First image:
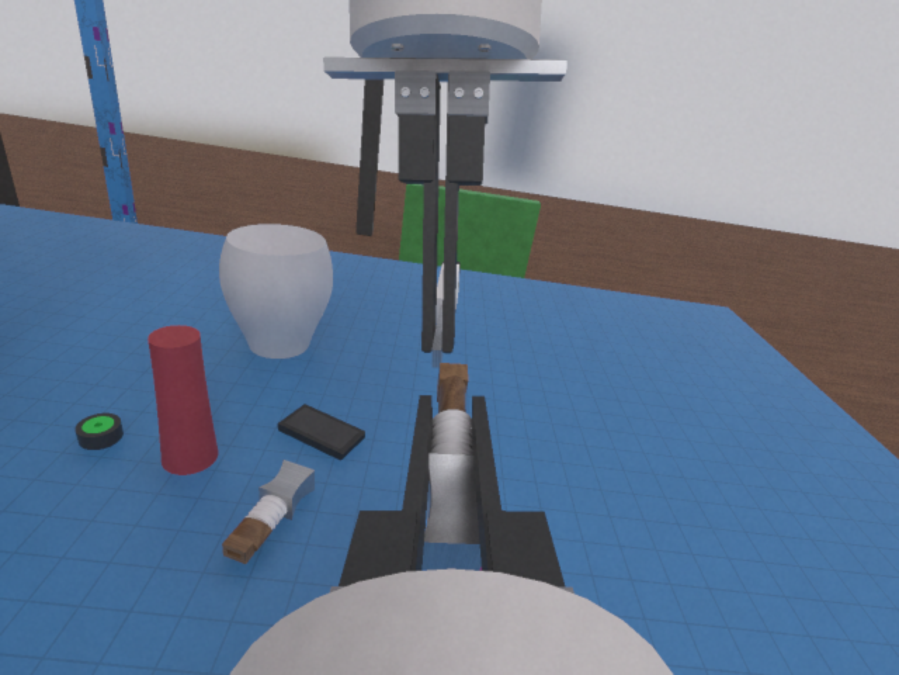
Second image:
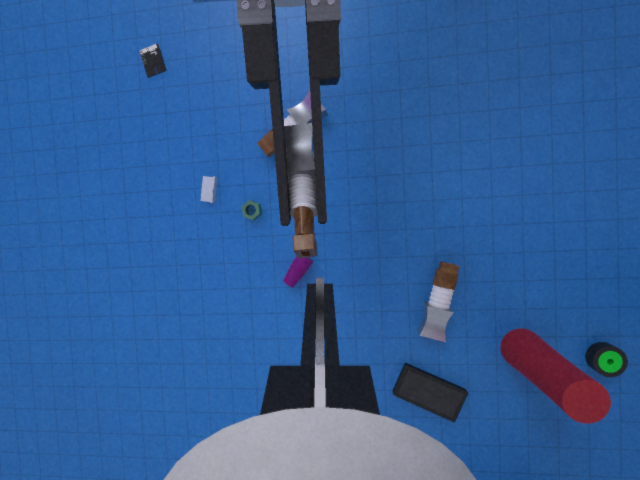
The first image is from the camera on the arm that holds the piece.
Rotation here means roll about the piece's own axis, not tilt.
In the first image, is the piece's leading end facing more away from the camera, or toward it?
Away
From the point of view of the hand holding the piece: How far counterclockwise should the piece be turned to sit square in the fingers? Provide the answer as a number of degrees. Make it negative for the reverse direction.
5.5
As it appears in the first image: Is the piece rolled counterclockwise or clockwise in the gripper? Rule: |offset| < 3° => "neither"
Clockwise
